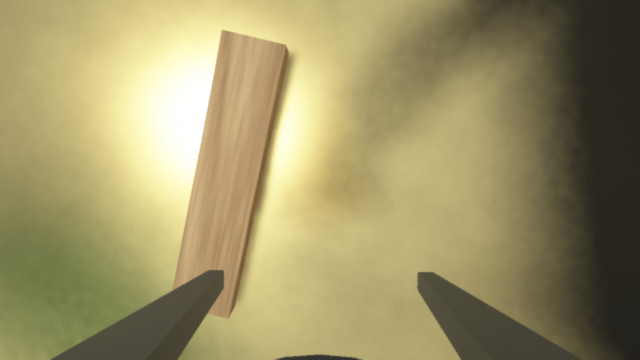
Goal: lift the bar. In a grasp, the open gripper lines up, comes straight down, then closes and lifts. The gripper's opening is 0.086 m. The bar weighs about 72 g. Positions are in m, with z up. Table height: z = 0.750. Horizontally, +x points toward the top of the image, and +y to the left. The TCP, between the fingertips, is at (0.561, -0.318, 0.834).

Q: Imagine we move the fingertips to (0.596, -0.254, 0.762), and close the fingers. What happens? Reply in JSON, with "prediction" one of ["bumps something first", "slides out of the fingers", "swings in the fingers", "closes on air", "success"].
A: {"prediction": "success"}

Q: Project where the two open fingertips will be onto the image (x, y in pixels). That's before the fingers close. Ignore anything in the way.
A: (158, 182) and (289, 183)

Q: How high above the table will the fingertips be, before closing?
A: 0.012 m

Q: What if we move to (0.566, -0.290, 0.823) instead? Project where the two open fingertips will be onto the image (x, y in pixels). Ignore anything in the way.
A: (171, 259) and (352, 260)

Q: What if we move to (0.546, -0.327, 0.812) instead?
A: (254, 289) and (421, 290)
